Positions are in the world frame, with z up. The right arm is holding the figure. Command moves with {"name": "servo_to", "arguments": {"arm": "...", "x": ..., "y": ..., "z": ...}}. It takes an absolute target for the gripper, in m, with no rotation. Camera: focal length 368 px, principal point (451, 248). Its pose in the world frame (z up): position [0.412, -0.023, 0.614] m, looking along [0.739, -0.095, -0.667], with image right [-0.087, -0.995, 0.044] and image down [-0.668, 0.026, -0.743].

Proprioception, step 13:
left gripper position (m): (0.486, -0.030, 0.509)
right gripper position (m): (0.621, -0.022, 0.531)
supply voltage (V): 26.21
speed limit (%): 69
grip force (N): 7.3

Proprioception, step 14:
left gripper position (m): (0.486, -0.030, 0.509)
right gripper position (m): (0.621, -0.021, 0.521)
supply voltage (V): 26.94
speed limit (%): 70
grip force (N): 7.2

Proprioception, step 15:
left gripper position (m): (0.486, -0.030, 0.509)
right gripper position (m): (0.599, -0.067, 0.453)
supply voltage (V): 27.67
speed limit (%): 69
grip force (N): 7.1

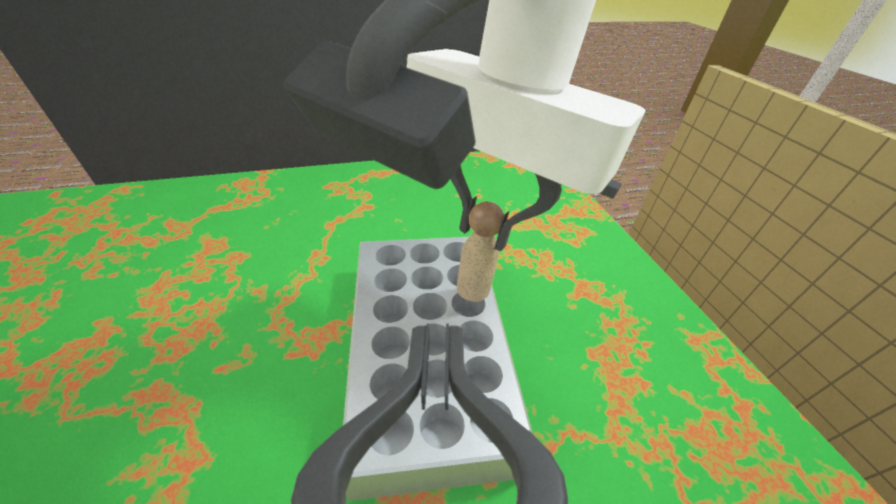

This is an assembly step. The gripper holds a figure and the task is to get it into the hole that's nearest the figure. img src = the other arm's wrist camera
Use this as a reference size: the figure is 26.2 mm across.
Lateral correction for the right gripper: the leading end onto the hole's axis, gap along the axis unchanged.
{"name": "servo_to", "arguments": {"arm": "right", "x": 0.595, "y": -0.064, "z": 0.453}}
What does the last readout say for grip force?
7.1 N
